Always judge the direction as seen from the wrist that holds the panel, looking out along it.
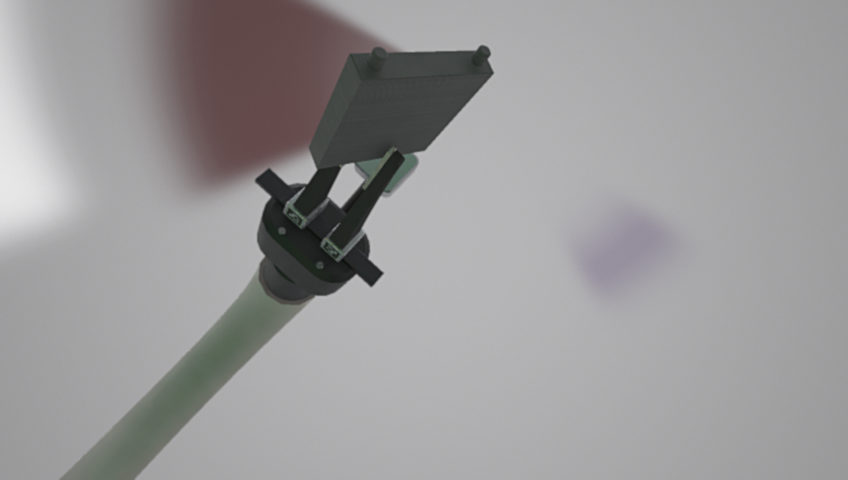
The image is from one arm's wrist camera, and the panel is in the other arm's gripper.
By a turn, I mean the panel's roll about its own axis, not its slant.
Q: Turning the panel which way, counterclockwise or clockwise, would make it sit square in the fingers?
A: Clockwise
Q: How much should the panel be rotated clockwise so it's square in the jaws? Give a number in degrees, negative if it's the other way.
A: +29
